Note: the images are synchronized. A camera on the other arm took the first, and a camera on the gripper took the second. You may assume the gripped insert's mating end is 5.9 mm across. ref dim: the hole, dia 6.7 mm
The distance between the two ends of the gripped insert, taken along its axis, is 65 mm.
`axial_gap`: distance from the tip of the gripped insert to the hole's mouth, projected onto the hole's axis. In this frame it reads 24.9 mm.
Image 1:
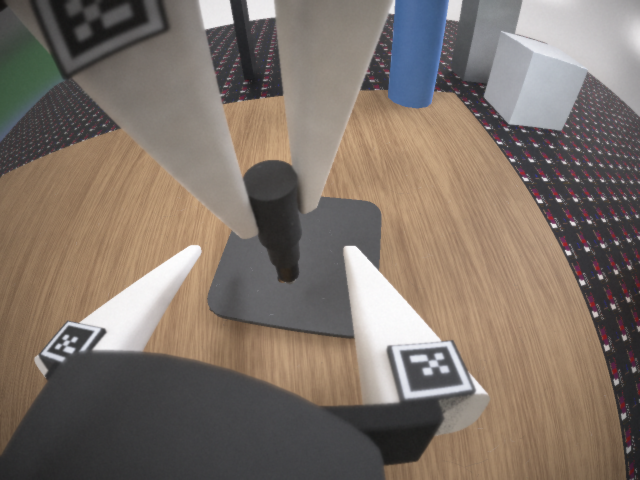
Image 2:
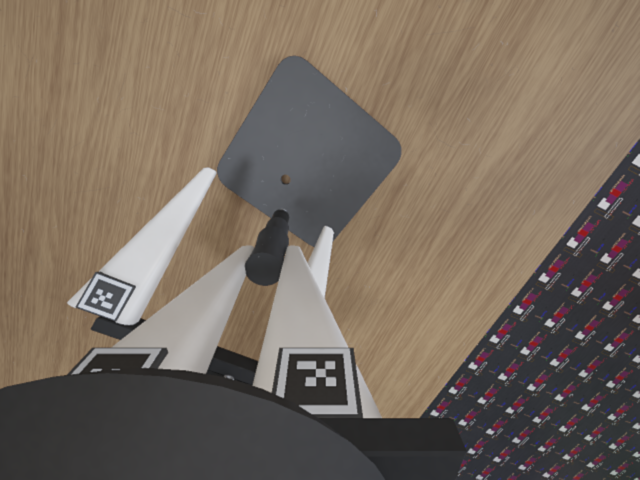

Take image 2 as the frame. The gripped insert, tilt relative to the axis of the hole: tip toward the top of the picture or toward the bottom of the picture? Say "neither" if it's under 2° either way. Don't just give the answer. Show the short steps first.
Tip at (282, 213)
50 mm back along its center line: (269, 252)
If it were straight, that would be at (268, 244)
The difference has a component of 8.2 px toward the bottom of the picture
At about 2.11 px/mm, that's 8.2 / 2.11 = 3.9 mm
Its back end leans asin(3.9 / 50) = 4° that way, so its tip points toward the top of the picture
So: Up
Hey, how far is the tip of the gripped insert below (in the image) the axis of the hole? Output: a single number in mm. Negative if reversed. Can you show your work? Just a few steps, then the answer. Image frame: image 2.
Tip at (282, 213), hole at (285, 179)
Gap along the axis ≈ 24.9 mm
Pushed straight in, it lands at (286, 203)
Its miss has a component of 23.6 px toward the bottom of the picture
Scale that way ≈ 1.48 px/mm
Offset = 23.6 / 1.48 = 15.9 mm
So: 15.9
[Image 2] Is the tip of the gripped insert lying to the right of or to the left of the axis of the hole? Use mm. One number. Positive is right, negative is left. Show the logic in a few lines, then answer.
Tip at (282, 213), hole at (285, 179)
Gap along the axis ≈ 24.9 mm
Pushed straight in, it lands at (286, 203)
Its miss has a component of 0.3 px right
Scale that way ≈ 1.49 px/mm
Offset = 0.3 / 1.49 = 0.2 mm
So: 0.2
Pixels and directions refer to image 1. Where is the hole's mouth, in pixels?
(283, 277)
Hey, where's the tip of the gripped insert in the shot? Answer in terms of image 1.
(289, 278)
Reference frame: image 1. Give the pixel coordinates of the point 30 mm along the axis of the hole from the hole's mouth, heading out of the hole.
(273, 247)
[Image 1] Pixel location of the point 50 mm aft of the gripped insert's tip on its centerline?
(275, 211)
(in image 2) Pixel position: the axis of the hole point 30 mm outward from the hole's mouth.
(279, 188)
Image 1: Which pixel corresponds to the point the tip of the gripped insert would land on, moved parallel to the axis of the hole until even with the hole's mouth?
(295, 300)
